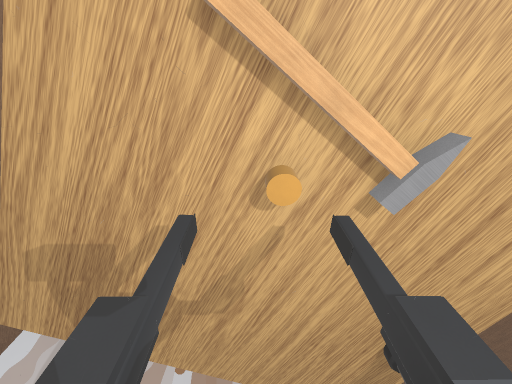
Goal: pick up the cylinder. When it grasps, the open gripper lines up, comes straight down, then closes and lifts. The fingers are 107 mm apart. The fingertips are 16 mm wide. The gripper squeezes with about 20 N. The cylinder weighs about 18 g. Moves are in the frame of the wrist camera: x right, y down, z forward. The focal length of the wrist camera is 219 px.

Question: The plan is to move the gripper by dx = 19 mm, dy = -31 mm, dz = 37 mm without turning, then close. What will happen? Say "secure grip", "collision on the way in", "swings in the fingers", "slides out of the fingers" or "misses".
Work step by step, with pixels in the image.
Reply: Open fingertips: (226, 184) and (337, 185)
Their height above the table: 12 mm
Way in: clear.
The fingers overlap it by 12 mm from their tips.
Width at the pads: 32 mm
Once gripped, the pads press on it head-on.
Weight: about 18 g
Center of mass: (282, 185), 0 mm horizontally from the middle of where it's gripped
The pads can hold that.
Answer: secure grip

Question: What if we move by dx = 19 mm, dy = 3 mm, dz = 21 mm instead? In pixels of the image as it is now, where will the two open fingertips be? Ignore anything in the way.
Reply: (224, 222) and (344, 223)

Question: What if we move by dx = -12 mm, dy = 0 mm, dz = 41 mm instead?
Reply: (195, 216) and (304, 217)

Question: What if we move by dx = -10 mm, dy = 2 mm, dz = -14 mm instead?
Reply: (176, 227) and (324, 228)

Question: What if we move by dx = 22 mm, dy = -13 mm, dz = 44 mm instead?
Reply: (231, 203) and (338, 203)

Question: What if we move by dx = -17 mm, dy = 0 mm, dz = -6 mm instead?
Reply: (171, 223) and (311, 224)

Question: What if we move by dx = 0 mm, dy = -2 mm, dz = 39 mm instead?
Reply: (207, 214) and (317, 215)
